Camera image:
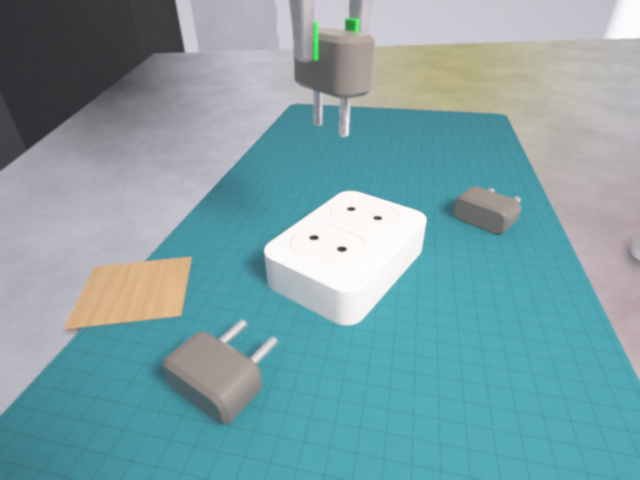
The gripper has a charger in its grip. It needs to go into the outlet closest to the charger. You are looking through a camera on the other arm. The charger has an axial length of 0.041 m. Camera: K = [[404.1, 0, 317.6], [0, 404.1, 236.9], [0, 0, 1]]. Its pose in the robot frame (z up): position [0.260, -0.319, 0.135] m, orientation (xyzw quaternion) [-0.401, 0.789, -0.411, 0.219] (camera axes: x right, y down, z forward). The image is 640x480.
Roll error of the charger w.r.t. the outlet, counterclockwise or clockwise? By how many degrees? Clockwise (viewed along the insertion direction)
16° clockwise

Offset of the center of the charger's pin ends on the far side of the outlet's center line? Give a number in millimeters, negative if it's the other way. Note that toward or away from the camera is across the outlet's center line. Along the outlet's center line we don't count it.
-0.9

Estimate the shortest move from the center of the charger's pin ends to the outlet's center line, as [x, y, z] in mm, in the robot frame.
[1.5, 0.6, 0.0]

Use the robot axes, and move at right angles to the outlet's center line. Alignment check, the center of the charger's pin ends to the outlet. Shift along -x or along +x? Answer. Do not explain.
+x

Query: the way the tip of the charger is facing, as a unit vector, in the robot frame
[-0.01, 0.04, -1.00]

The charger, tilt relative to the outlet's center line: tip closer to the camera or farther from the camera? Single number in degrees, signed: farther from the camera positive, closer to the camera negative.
-2

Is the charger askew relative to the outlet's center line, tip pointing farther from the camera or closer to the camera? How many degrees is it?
2° closer

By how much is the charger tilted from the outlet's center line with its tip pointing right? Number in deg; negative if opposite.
-1

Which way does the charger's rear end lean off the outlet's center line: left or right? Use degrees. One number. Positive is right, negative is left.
+1
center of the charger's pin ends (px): (330, 129)
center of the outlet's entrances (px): (327, 243)
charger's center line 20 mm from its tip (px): (331, 84)
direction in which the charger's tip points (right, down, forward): [-0.01, 0.84, 0.54]
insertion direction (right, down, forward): [0.02, 0.82, 0.57]
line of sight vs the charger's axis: 72°
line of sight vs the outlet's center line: 55°

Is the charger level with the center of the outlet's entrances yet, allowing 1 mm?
no
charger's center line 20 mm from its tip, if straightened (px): (330, 85)
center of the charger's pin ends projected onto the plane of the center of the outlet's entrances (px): (330, 244)
